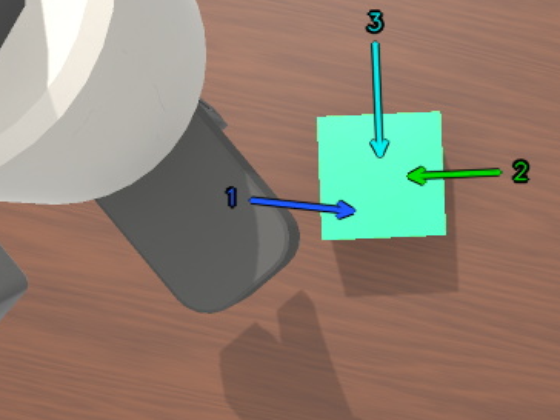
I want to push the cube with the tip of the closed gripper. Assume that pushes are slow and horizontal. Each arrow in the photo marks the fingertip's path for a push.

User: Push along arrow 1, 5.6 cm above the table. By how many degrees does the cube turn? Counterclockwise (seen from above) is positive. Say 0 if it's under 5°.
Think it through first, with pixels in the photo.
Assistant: The push goes from (252, 200) to (351, 211).
In the photo, it goes mostly right.
The center of mass is at (381, 179).
The push's line passes below the center of mass.
Pushing right, below the center of mass, turns it counterclockwise.
Answer: 20
